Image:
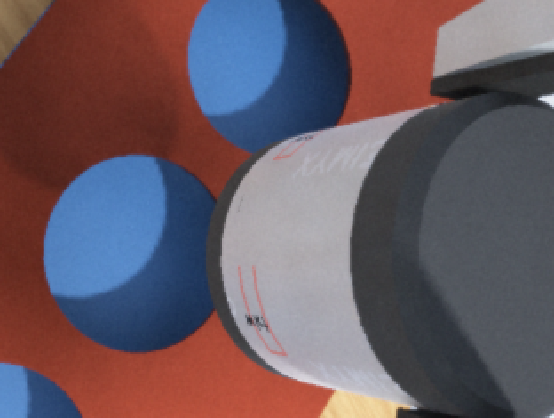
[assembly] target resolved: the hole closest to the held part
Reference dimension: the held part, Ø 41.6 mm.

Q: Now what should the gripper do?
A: Tilt the held part's back end 6 deg nearer to the camera, pivoting on its leading end. Shift the held part 1.7 mm toward the top of the picture and 15.6 mm nearer to the camera. Then slide it straight in.
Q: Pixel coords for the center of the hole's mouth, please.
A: [141, 253]
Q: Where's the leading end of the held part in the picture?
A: [303, 257]
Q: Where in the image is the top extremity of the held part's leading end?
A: [300, 150]
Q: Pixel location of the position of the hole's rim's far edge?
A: [231, 250]
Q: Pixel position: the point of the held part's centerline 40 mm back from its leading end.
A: [489, 257]
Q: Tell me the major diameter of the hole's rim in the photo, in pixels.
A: 198 px
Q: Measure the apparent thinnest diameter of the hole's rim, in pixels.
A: 186 px
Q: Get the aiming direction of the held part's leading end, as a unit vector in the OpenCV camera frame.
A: [-0.45, 0.04, 0.89]
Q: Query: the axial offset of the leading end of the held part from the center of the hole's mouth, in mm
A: 41.5 mm
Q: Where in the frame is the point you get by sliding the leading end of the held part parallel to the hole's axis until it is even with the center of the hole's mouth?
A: [208, 258]
